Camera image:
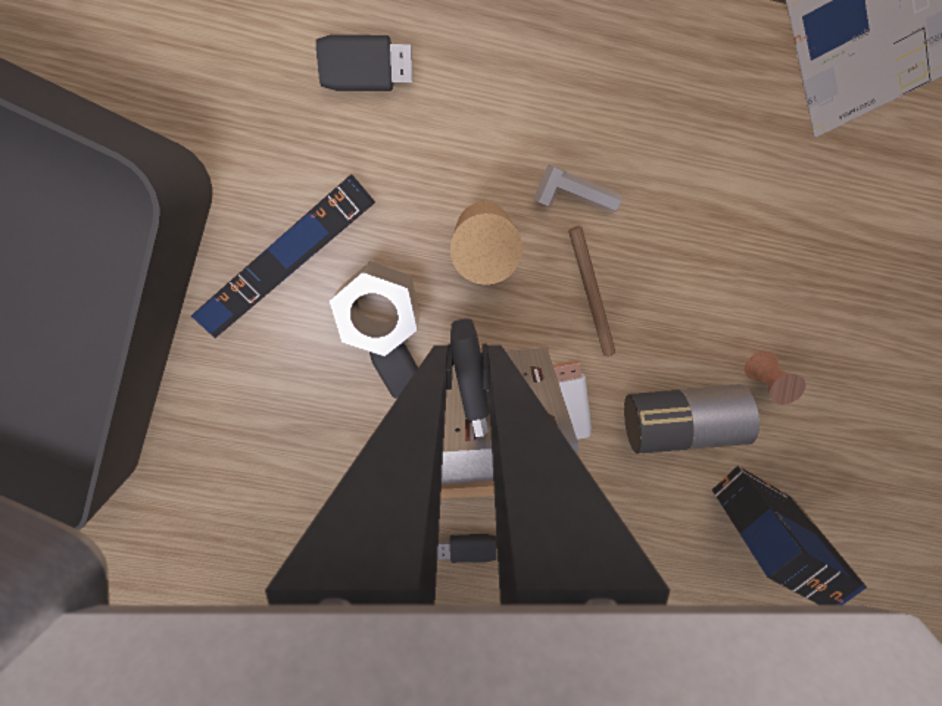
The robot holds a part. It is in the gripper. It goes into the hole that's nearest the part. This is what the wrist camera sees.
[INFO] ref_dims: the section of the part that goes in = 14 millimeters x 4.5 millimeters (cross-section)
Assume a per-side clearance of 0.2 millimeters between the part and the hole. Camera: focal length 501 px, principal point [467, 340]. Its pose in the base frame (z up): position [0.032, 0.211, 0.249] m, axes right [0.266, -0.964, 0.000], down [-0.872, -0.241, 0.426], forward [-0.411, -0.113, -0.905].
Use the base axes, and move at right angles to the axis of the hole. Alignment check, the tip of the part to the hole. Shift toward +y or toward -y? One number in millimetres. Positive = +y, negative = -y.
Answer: 3.8

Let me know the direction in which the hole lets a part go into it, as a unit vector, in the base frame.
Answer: [-0.94, -0.34, 0.00]

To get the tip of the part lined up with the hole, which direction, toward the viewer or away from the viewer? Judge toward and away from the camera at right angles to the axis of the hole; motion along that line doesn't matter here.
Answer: away

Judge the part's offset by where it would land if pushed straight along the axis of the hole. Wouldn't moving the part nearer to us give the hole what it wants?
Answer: No

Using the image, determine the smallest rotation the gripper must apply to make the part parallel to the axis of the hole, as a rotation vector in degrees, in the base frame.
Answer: [0, -1, -6]

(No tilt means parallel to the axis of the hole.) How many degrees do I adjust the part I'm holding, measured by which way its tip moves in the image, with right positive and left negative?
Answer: -6°

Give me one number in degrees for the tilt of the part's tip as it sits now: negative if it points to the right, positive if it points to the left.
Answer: -6°

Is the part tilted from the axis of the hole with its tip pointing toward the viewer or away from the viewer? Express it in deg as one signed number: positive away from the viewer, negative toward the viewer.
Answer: -1

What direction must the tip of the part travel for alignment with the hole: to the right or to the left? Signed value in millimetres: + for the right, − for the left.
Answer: -3.9

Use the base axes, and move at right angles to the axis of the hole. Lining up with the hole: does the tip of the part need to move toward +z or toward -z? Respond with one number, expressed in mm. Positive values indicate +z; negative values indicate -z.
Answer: -3.4

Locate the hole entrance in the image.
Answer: [471, 429]

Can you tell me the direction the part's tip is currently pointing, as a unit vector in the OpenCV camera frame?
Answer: [0.18, 0.89, 0.41]

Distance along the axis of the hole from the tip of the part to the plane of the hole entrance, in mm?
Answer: 3.9 mm

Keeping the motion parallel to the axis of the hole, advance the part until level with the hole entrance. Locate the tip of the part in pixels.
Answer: [482, 434]

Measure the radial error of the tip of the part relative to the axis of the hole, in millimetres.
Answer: 5.3
